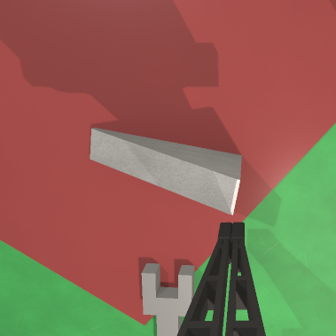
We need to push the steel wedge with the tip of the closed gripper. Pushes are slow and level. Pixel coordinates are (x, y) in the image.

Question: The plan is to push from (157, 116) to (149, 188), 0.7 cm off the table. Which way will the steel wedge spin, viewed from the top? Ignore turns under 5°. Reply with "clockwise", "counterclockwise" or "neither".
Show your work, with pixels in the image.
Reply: In the image, it goes mostly down.
The center of mass is at (183, 167).
The push's line passes left of the center of mass.
Pushing down, left of the center of mass, turns it counterclockwise.
Answer: counterclockwise
